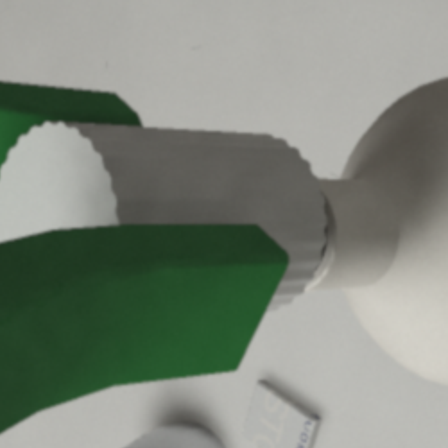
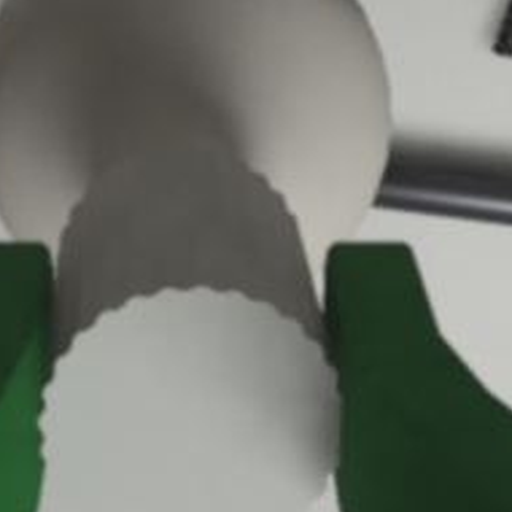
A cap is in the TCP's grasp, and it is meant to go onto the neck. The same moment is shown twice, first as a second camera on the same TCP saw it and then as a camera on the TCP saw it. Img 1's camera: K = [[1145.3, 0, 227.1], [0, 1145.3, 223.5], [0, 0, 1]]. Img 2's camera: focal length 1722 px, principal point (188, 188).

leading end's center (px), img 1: (258, 222)
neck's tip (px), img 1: (291, 234)
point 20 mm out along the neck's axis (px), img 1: (171, 237)
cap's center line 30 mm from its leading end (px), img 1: (55, 227)
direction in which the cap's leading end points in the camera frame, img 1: [0.70, -0.02, 0.71]
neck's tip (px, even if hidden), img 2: (185, 252)
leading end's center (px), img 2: (181, 263)
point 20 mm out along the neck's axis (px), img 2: (188, 345)
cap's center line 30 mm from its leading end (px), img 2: (192, 424)
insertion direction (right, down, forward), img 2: [-0.01, -0.33, 0.94]
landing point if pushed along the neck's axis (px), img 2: (180, 236)
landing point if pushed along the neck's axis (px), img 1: (294, 222)
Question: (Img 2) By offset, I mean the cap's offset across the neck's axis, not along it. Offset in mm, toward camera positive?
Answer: 1.5 mm
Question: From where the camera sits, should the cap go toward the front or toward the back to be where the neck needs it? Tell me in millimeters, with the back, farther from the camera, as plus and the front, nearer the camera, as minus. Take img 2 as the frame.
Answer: +1.5 mm
